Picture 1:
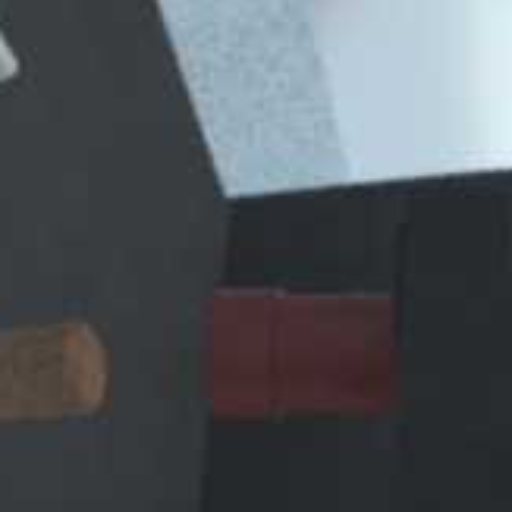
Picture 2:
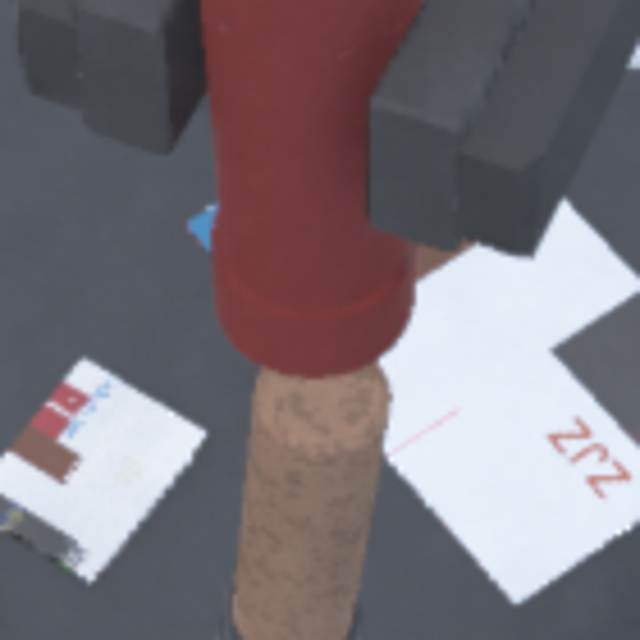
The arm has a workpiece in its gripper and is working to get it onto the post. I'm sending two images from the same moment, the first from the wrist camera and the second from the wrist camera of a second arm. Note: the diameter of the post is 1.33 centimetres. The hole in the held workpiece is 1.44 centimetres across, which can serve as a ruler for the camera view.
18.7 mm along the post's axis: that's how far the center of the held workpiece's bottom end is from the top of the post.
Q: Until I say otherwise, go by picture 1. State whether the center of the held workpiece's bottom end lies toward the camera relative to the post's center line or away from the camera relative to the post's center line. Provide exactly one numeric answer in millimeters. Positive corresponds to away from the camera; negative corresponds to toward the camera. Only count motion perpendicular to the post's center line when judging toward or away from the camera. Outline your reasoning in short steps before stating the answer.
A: Picture 1: leading end at (218, 352), post at (91, 366)
Picture 2: leading end at (314, 297), post at (324, 389)
Let g be the gap along the axis, d the offset away from picture 1's camera, and s the offset downward in picture 1
s ≈ -0.4 mm
In picture 1 it looks 18.3 mm out along the axis: 0.93 g + 0.38 d = 18.3
In picture 2 it looks -2.0 mm across the axis (right is positive): -0.88 d - 0.48 s = -2.0
Solving: g = 18.7 mm, d = 2.5 mm
Final answer: 2.5

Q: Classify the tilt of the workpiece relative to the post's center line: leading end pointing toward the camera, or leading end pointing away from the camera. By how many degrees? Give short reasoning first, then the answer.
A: If it were straight, the workpiece would be seen about 75° from end-on
It's seen about 77° from end-on
Its back end leans 77 - 75 = 2° away from the camera, so its leading end points toward the camera
Final answer: Toward, 2 degrees

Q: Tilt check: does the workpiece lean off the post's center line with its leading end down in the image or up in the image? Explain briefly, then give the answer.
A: Leading end at (218, 352)
20 mm back along its center line: (357, 353)
If it were straight, that would be at (355, 340)
The difference has a component of 13.0 px down in the image
At about 7.14 px/mm, that's 13.0 / 7.14 = 1.8 mm
Its back end leans asin(1.8 / 20) = 5° that way, so its leading end points up in the image
Final answer: Up
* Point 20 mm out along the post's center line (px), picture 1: (222, 355)
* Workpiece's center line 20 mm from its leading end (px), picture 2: (313, 157)
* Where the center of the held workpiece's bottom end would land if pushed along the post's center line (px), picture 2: (301, 400)
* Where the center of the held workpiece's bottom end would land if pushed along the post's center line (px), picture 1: (97, 363)

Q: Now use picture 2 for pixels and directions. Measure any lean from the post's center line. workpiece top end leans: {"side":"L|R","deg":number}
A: {"side":"L","deg":5}

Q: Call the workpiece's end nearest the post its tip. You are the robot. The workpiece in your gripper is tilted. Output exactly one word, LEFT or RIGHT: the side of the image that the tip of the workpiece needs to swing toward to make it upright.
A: LEFT
